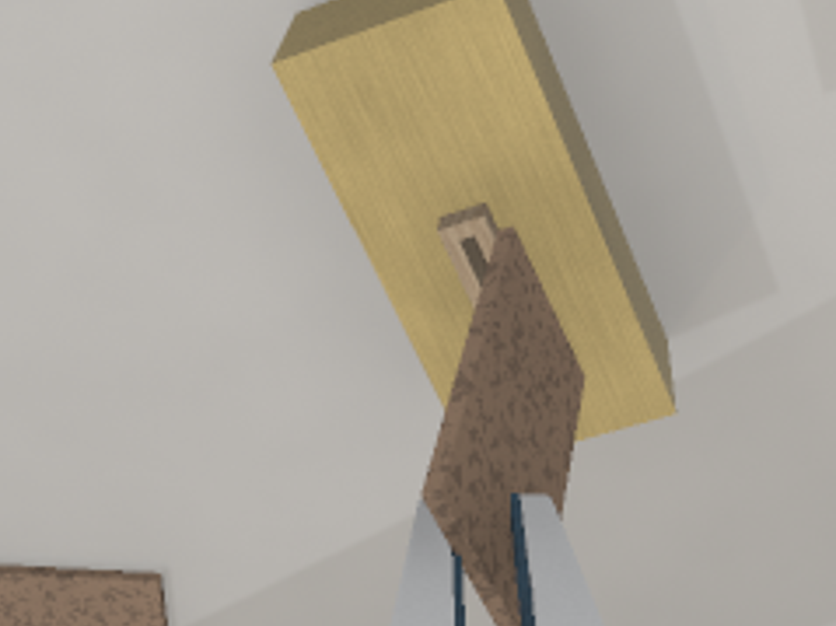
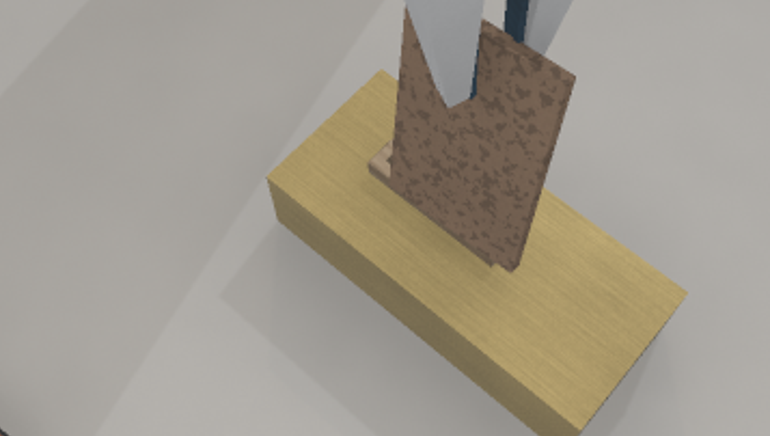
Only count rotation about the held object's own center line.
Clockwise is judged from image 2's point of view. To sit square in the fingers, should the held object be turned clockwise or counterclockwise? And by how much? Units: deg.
Clockwise, 24°
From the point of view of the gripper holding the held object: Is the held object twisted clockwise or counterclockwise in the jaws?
Counterclockwise
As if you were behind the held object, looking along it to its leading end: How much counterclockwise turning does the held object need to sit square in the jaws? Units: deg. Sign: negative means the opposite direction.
-24
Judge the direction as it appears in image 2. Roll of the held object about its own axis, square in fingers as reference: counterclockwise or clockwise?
Counterclockwise
